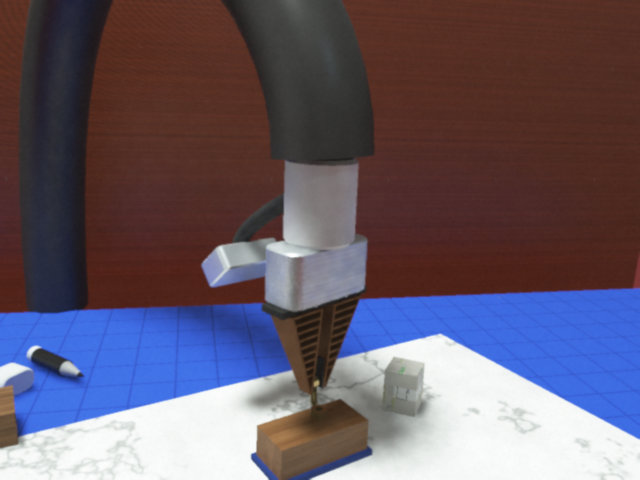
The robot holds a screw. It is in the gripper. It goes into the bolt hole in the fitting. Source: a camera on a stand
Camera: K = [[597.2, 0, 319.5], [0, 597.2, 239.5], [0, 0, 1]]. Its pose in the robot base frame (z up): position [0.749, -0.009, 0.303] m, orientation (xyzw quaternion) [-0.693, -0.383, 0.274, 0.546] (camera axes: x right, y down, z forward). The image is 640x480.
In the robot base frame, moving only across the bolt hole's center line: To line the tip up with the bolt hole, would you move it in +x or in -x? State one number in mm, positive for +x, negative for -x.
3.8
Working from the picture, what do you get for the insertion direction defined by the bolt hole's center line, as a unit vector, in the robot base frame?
[0.00, 0.00, -1.00]
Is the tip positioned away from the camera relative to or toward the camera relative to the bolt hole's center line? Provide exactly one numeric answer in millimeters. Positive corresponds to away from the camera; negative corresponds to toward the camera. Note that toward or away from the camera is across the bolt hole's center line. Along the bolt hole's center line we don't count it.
1.8
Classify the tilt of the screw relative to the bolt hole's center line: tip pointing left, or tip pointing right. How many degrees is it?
4° right
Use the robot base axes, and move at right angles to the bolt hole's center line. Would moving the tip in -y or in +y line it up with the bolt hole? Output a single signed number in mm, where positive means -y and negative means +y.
-2.3
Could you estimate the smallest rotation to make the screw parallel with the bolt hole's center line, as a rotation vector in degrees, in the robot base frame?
[-6, -1, 0]
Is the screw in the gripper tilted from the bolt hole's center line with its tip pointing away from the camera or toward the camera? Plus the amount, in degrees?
Unclear from this view: somewhere between 11° toward and 25° away. I'd look again from closer, or from another side.
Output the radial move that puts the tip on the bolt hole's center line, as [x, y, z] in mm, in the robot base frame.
[3.8, 2.3, 0.0]
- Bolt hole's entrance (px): (318, 408)
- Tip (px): (314, 403)
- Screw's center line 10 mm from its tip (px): (313, 393)
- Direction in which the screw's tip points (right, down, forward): [0.03, 0.94, 0.33]
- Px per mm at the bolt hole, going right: 1.2
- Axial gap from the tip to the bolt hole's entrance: 3.7 mm
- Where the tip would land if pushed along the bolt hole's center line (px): (313, 407)
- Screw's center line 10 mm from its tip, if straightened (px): (314, 392)
